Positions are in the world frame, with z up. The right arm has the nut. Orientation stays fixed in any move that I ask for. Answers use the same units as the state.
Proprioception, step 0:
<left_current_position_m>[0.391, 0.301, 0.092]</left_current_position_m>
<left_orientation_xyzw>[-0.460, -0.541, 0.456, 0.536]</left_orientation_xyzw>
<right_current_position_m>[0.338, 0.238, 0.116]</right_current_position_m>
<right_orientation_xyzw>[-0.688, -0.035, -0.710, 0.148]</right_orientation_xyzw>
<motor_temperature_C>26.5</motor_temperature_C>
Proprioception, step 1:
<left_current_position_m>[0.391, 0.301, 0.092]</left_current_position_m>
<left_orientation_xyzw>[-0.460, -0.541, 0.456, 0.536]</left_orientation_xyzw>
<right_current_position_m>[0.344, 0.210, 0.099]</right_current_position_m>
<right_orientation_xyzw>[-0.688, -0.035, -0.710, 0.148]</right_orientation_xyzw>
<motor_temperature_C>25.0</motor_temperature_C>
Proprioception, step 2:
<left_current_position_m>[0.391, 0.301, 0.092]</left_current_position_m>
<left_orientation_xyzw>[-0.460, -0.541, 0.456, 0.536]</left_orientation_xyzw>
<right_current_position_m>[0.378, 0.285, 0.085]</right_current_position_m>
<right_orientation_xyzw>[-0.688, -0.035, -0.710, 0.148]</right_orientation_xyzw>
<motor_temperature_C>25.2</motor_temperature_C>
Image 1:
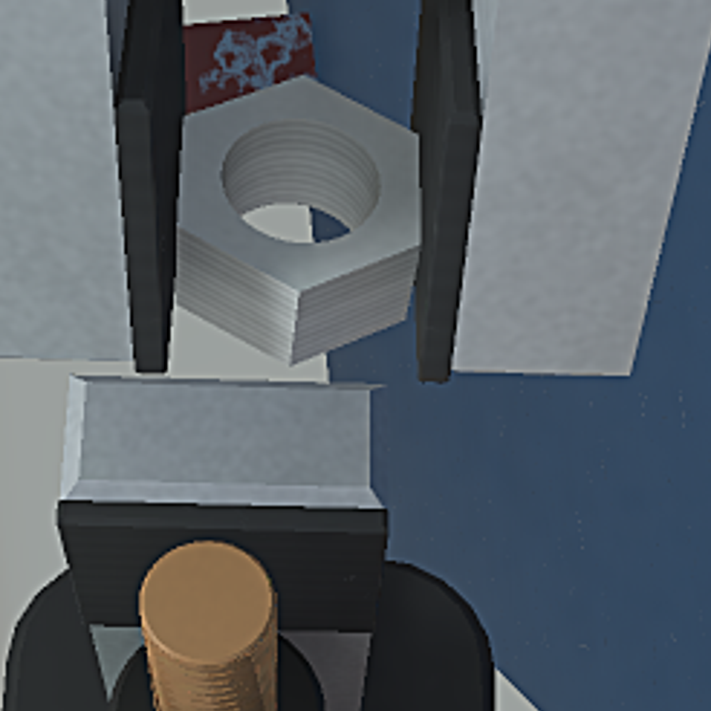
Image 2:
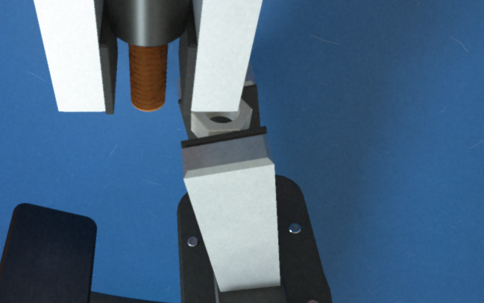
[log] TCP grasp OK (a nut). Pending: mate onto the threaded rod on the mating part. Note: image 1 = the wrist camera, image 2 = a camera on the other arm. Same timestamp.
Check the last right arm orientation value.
[-0.688, -0.035, -0.710, 0.148]
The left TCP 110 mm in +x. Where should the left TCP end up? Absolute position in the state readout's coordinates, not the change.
[0.501, 0.301, 0.092]
